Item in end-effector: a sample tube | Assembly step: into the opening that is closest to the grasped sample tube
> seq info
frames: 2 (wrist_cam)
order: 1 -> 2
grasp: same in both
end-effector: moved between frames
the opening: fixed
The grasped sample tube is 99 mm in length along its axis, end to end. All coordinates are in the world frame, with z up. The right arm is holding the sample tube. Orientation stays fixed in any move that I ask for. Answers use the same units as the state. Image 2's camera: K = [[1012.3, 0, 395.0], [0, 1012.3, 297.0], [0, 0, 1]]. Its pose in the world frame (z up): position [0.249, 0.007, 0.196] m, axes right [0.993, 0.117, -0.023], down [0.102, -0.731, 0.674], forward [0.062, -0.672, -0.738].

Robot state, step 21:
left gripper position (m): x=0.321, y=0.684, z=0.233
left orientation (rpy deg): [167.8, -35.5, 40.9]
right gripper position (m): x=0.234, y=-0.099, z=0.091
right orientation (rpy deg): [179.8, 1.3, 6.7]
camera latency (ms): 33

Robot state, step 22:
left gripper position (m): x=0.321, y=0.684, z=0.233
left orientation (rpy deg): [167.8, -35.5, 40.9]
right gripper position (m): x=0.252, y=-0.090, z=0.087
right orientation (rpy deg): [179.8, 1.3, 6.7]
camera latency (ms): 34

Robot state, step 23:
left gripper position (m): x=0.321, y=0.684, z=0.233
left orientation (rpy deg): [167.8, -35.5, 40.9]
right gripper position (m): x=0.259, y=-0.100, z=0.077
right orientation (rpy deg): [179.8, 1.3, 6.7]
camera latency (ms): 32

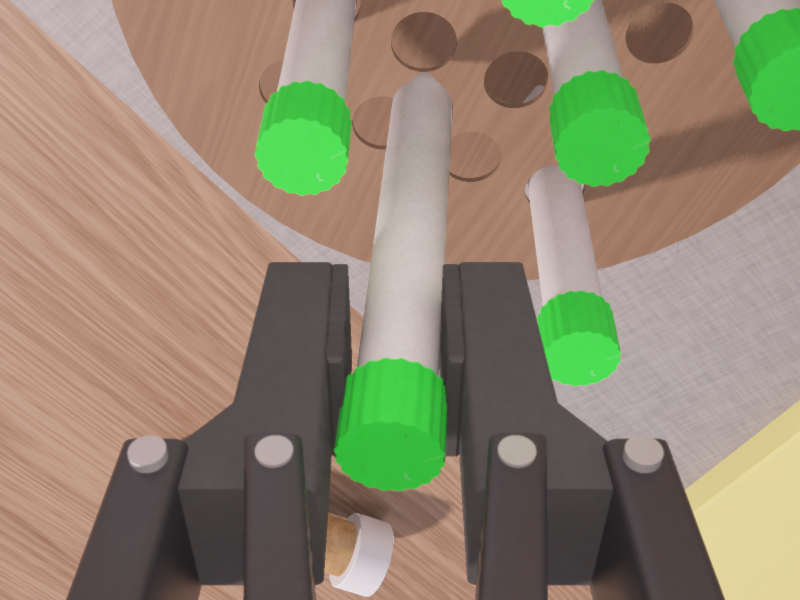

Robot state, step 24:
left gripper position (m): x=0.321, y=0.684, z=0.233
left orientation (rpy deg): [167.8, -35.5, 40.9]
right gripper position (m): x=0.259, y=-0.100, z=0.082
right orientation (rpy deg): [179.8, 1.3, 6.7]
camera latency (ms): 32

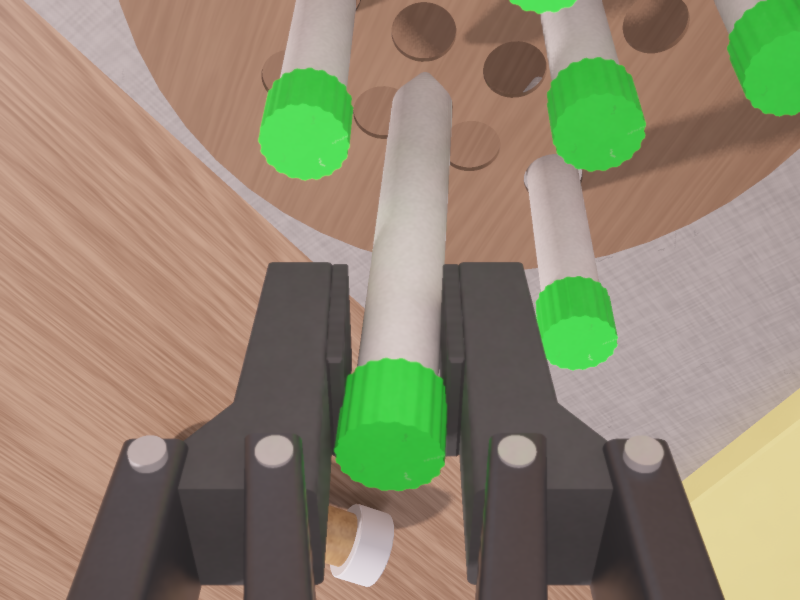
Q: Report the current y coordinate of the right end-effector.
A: -0.100 m

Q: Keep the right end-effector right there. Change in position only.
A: x=0.000, y=0.000, z=0.000

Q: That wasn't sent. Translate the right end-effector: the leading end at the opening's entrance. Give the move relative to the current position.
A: x=-0.001, y=0.005, z=-0.010
